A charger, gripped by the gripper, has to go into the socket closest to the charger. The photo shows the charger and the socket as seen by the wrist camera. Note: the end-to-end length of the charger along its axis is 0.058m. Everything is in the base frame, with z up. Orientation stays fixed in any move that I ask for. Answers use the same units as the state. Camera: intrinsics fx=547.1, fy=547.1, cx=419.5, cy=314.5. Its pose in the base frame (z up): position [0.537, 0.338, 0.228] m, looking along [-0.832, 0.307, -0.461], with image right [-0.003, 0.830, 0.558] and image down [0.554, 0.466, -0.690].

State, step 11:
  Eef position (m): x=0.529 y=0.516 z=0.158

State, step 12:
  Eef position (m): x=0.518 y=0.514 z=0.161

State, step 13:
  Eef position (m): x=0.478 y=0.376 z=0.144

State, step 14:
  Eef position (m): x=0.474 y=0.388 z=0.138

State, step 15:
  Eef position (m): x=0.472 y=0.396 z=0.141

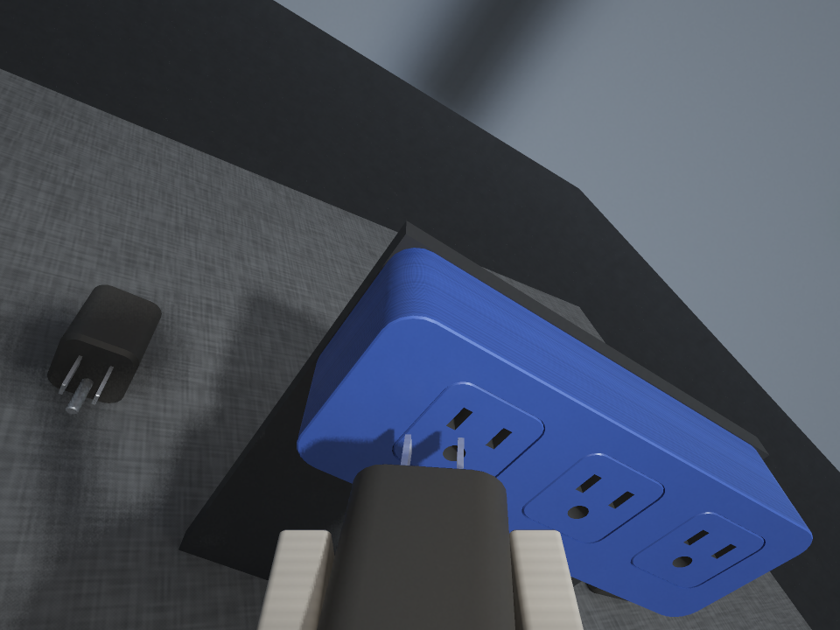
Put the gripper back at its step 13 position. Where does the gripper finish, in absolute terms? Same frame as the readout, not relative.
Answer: x=0.478 y=0.376 z=0.144
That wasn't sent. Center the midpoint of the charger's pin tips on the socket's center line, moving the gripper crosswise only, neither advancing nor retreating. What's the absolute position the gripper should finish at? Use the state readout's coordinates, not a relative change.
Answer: x=0.472 y=0.404 z=0.145
